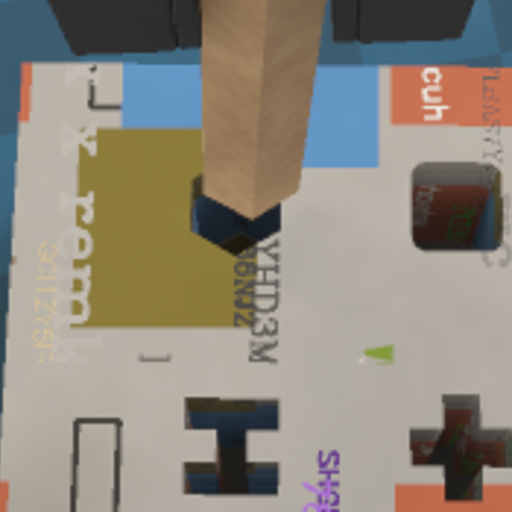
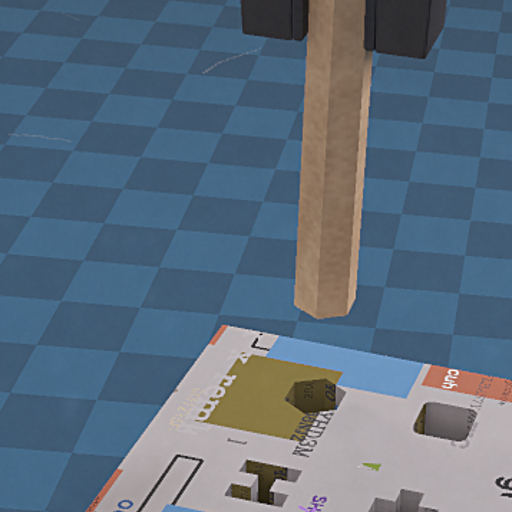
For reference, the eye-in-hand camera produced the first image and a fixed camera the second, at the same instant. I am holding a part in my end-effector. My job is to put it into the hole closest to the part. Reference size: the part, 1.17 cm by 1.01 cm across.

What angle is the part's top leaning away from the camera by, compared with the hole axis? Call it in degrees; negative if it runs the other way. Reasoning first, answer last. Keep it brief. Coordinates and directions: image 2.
Lower end at x=324, y=304
50 mm back along its center line: x=339, y=63
If it were straight, that would be at x=332, y=61
The difference has a component of 1.2 px towards the camera
At about 2.39 px/mm, that's 1.2 / 2.39 = 0.5 mm
Its top leans asin(0.5 / 50) = 1° that way, so its lower end points away from the camera
So: -1
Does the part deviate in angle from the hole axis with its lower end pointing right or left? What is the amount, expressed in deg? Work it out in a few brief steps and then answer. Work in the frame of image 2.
Lower end at x=324, y=304
50 mm back along its center line: x=339, y=63
If it were straight, that would be at x=332, y=61
The difference has a component of 7.3 px right
At about 5.83 px/mm, that's 7.3 / 5.83 = 1.3 mm
Its top leans asin(1.3 / 50) = 1° that way, so its lower end points left
So: left, 1°
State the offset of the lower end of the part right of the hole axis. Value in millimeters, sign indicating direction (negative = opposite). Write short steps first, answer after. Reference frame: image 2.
Lower end at x=324, y=304, hole at x=315, y=395
Gap along the axis ≈ 22.8 mm
Pushed straight in, it lands at x=321, y=403
Its miss has a component of 6.6 px right
Scale that way ≈ 5.22 px/mm
Offset = 6.6 / 5.22 = 1.3 mm
So: 1.3
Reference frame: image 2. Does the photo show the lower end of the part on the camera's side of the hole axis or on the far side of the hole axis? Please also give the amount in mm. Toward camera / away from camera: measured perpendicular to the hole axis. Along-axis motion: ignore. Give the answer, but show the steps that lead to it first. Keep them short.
Image 2: lower end at x=324, y=304, hole at x=315, y=395
Image 1: lower end at x=250, y=167, hole at x=235, y=205
Let g be the gap along the axis, d the offset away from image 2's camera, and s the offset to the right in image 2
s ≈ 1.3 mm
In image 2 it looks 16.9 mm out along the axis: 0.81 g + 0.59 d = 16.9
In image 1 it looks 3.9 mm out along the axis: 0.26 g + 0.94 d + 0.23 s = 3.9
Solving: g = 22.6 mm, d = -2.4 mm
So: camera's side, 2.4 mm
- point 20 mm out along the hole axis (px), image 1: x=232, y=156
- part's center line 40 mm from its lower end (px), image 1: x=257, y=42
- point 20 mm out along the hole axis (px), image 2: x=317, y=309
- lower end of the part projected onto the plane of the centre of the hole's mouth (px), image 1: x=252, y=222
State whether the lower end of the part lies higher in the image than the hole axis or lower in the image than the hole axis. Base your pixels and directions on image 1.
lower
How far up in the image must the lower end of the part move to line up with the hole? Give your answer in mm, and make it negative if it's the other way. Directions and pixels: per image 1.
2.0
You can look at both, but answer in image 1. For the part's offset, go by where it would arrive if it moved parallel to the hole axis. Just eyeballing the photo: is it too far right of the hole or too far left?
It's too far right.
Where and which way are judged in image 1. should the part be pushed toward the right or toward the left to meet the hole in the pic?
toward the left
